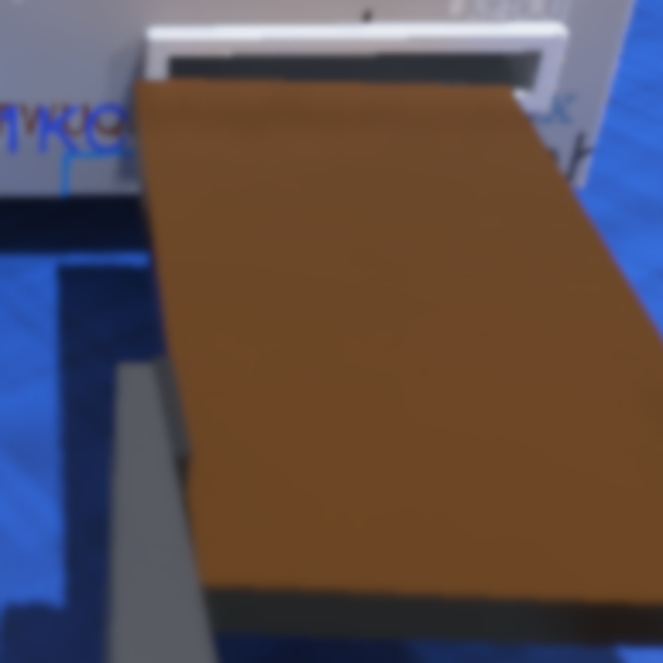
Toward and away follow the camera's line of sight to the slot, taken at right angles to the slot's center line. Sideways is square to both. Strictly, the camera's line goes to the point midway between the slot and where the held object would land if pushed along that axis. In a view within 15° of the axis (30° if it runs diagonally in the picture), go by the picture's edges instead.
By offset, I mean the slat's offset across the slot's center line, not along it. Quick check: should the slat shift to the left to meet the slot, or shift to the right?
It should shift to the right.
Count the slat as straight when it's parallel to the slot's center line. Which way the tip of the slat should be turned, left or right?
It should be turned to the left.
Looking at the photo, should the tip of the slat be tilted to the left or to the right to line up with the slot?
To the left.
